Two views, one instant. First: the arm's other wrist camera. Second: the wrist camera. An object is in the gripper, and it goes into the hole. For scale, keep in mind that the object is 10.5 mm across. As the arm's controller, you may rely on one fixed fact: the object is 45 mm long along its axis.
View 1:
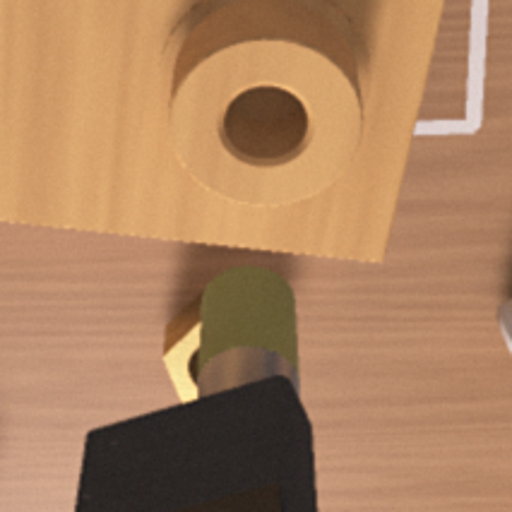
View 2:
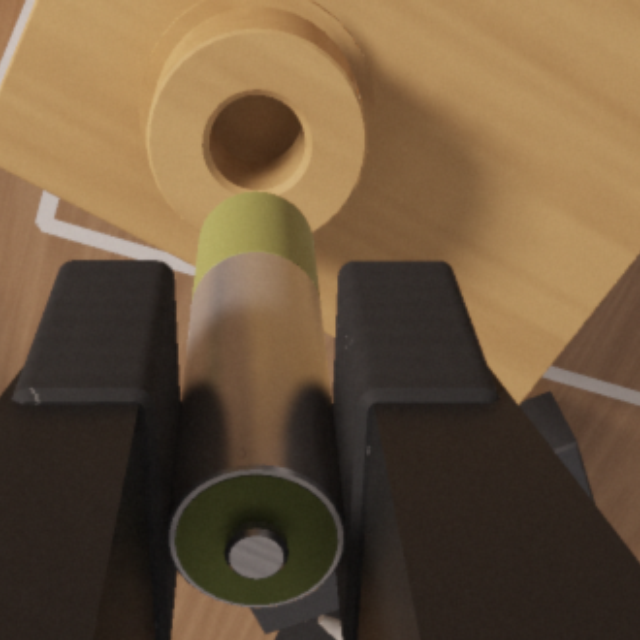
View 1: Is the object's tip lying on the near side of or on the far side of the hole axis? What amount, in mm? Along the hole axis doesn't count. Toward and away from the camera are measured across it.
far side, 1.1 mm

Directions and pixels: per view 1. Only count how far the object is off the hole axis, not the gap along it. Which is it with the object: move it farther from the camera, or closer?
Move it closer to the camera, 1.1 mm.

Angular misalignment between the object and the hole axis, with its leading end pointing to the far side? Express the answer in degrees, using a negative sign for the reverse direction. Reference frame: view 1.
0.0

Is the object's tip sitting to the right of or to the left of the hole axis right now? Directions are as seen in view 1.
left

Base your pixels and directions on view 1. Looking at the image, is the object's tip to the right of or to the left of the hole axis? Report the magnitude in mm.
left, 2.5 mm
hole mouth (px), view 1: (266, 125)
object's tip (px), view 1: (248, 301)
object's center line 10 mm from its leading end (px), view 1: (248, 361)
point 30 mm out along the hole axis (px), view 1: (269, 255)
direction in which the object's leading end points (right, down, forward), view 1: [0.01, -0.52, 0.86]
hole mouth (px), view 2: (257, 145)
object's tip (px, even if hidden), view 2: (256, 245)
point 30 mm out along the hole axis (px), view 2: (257, 242)
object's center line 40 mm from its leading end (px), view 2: (256, 503)
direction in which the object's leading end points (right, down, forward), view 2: [-0.01, -0.56, 0.83]
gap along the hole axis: 37.3 mm
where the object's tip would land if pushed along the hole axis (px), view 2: (256, 123)
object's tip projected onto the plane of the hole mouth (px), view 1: (247, 132)
